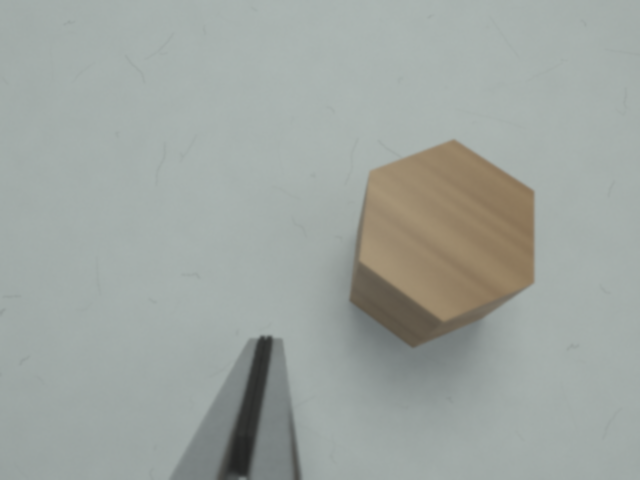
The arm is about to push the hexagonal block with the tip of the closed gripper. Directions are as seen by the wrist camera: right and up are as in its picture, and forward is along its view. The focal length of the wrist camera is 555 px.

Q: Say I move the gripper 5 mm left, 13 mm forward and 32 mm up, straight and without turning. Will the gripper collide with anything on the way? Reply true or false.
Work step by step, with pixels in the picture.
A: Path of the gripper's tip: (266, 351) to (249, 200)
Height above the table: 13 mm to 12 mm
Nothing is in the way.
Answer: false
